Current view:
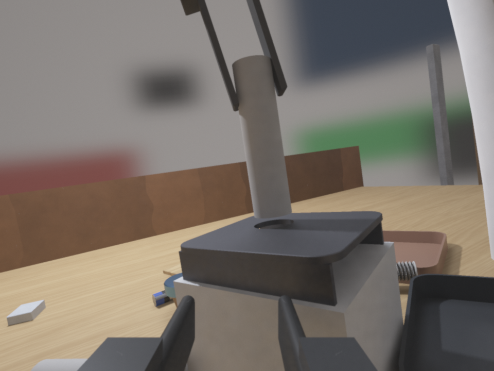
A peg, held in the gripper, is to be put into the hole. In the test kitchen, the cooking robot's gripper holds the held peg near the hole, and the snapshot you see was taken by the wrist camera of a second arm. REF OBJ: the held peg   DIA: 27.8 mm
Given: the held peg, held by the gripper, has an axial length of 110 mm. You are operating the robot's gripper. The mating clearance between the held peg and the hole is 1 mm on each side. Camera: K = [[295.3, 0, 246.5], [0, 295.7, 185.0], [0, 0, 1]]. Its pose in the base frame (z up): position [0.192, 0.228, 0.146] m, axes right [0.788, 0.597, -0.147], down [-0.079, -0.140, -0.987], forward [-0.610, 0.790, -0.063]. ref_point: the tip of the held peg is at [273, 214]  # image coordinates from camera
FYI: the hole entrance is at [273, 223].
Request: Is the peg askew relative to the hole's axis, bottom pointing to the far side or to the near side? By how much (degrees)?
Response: 0 degrees
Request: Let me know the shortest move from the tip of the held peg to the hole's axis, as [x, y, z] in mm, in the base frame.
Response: [-0.9, 0.4, 0.0]
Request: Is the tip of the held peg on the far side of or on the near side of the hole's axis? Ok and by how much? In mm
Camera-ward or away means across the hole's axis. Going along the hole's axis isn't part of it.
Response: Can't tell exactly from this view: probably between 12 mm to the near side and 4 mm to the far side. I'd look again from closer, or from another side.
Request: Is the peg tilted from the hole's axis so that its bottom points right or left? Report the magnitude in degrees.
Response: 0 degrees
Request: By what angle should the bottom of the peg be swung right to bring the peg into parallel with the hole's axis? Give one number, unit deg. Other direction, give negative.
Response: 0
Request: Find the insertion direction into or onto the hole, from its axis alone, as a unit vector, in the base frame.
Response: [0.00, 0.00, -1.00]
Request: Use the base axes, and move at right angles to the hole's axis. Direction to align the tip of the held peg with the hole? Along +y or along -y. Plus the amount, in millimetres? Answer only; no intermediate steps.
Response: 0 mm
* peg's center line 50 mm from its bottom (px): [263, 146]
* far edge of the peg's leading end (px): [272, 211]
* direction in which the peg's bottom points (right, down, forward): [0.15, 0.99, 0.07]
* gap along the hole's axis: 7 mm
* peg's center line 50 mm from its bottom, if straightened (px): [263, 146]
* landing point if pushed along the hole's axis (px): [274, 223]
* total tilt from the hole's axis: 0 degrees
